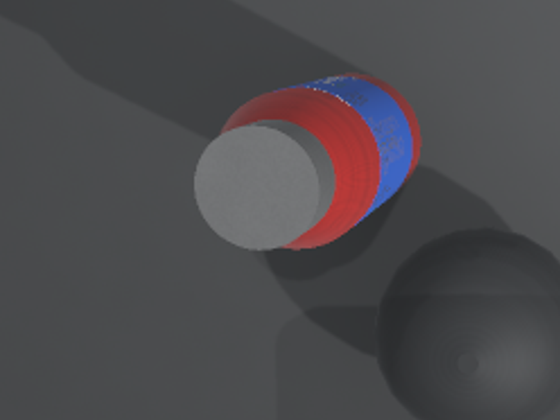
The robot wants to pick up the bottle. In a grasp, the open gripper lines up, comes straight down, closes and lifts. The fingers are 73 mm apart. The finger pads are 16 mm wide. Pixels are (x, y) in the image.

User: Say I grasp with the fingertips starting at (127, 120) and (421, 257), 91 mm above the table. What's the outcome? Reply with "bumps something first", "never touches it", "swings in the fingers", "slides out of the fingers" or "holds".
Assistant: holds
